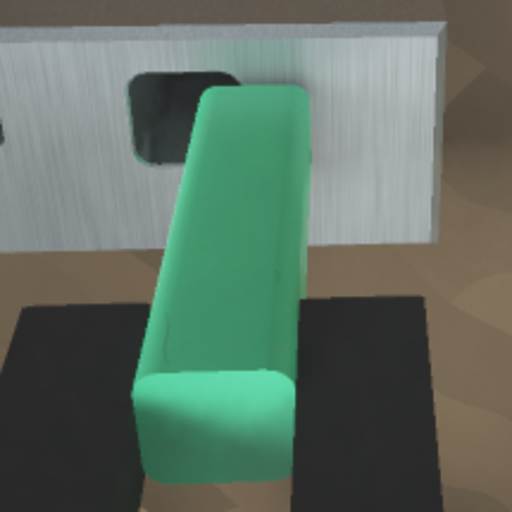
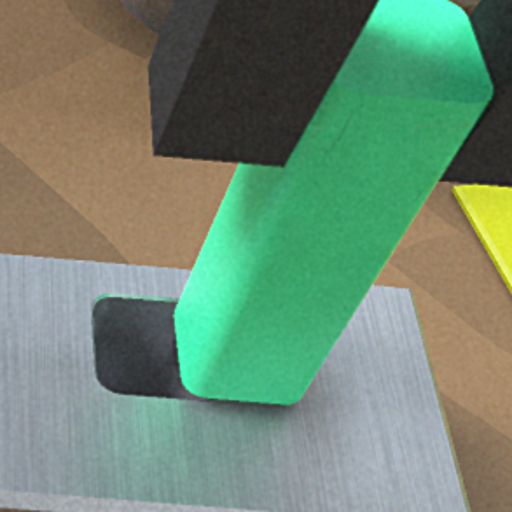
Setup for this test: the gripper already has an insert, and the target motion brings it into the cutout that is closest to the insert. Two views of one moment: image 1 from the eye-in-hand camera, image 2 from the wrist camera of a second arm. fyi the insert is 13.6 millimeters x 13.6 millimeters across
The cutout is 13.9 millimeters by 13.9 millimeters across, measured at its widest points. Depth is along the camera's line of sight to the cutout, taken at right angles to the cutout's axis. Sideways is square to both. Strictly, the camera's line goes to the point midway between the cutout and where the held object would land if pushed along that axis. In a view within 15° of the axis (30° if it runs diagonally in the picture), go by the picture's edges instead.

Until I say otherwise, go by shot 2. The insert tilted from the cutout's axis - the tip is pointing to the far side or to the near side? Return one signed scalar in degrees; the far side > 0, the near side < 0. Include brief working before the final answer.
Tip at (237, 351)
30 mm back along its center line: (341, 154)
If it were straight, that would be at (340, 155)
The difference has a component of 1.1 px to the far side
At about 7.16 px/mm, that's 1.1 / 7.16 = 0.2 mm
Its tail end leans asin(0.2 / 30) = 0° that way
So: 0
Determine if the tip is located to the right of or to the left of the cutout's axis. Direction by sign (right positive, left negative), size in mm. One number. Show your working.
Tip at (237, 351), cutout at (156, 345)
Gap along the axis ≈ 1.2 mm
Pushed straight in, it lands at (234, 358)
Its miss has a component of 75.8 px right
Scale that way ≈ 9.05 px/mm
Offset = 75.8 / 9.05 = 8.4 mm
So: +8.4
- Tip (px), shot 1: (256, 131)
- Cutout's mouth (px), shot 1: (187, 120)
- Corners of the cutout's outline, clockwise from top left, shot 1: (125, 74), (239, 73), (245, 164), (137, 166)
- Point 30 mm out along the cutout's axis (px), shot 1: (142, 302)
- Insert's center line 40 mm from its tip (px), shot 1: (220, 403)
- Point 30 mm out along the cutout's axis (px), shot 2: (239, 150)
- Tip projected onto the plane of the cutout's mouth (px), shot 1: (257, 125)
